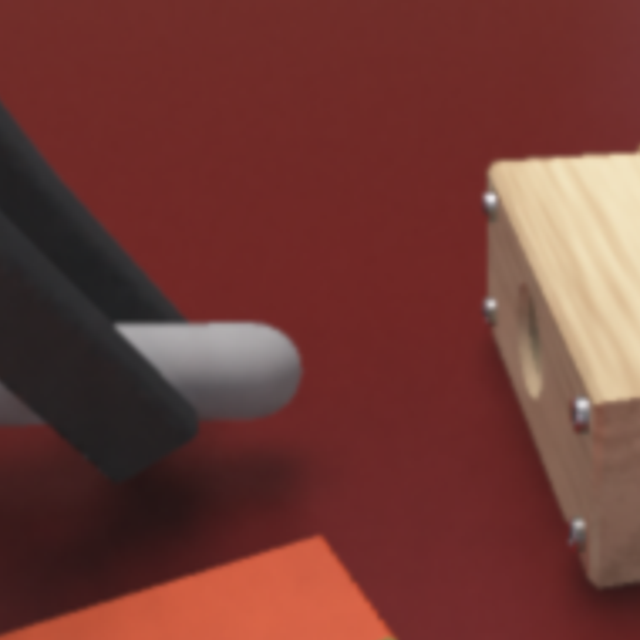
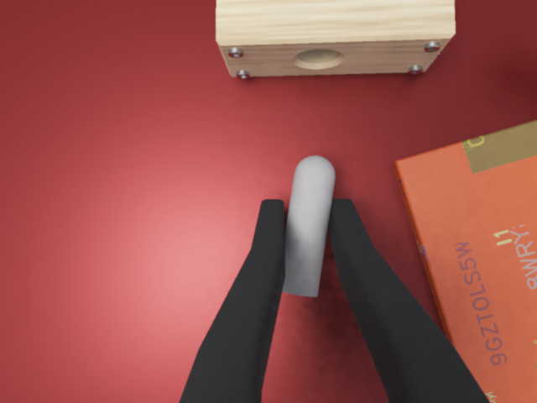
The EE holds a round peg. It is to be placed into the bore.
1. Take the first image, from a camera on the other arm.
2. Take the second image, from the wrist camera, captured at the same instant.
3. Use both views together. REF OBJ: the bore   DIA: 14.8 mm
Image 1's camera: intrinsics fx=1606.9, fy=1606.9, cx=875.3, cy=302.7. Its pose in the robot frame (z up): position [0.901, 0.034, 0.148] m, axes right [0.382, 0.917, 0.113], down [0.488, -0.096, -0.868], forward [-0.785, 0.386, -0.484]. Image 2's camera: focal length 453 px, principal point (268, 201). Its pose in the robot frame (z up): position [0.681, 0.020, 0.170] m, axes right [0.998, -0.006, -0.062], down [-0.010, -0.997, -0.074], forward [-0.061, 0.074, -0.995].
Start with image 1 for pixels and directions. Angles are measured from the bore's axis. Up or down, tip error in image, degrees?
Down 5°

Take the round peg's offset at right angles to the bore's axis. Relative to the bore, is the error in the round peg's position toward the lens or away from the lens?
Away from the lens

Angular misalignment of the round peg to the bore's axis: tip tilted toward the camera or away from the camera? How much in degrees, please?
toward, 8°

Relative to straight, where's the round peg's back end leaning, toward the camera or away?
It's leaning away from the camera.

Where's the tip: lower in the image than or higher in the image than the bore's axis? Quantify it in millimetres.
lower, 1 mm
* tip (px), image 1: (299, 370)
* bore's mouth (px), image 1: (528, 341)
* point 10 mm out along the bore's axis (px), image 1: (462, 347)
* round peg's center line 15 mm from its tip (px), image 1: (190, 372)
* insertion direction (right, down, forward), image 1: [0.92, -0.10, 0.39]
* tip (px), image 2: (317, 156)
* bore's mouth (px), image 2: (318, 59)
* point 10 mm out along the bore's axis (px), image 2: (318, 88)
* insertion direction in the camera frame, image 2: [-0.01, -1.00, 0.07]
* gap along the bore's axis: 33 mm
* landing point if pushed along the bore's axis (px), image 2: (316, 61)
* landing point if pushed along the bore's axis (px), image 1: (527, 346)
